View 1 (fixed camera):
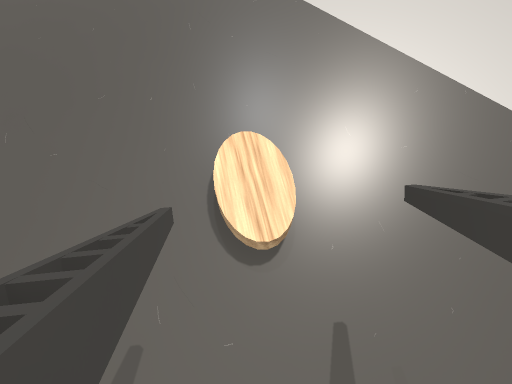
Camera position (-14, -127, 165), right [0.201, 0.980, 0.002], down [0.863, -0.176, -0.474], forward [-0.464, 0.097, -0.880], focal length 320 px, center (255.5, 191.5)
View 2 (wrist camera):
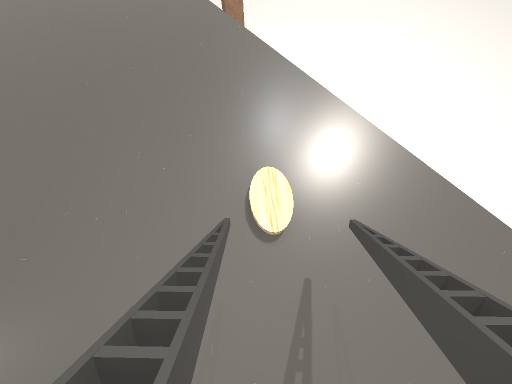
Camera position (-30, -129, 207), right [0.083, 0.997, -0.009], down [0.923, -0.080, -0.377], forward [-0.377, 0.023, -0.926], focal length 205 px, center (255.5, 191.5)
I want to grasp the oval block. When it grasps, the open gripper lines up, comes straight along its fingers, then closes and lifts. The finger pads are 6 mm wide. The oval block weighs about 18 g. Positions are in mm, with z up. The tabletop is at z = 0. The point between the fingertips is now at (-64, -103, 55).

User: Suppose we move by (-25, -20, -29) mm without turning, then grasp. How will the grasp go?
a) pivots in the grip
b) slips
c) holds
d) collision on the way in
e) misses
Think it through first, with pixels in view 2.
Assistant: Open fingertips: (211, 205) and (307, 206)
Their height above the table: 27 mm
Way in: clear.
Between the pads: nothing. They close 17 mm short of it.
Answer: e
